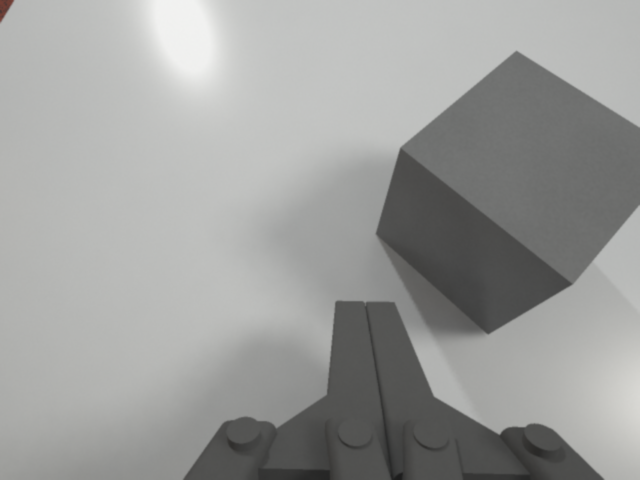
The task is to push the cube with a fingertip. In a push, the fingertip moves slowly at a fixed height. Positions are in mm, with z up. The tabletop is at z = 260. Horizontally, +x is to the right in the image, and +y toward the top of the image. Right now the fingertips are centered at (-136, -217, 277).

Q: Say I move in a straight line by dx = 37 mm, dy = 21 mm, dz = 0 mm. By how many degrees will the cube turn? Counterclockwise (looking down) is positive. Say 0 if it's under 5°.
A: 25
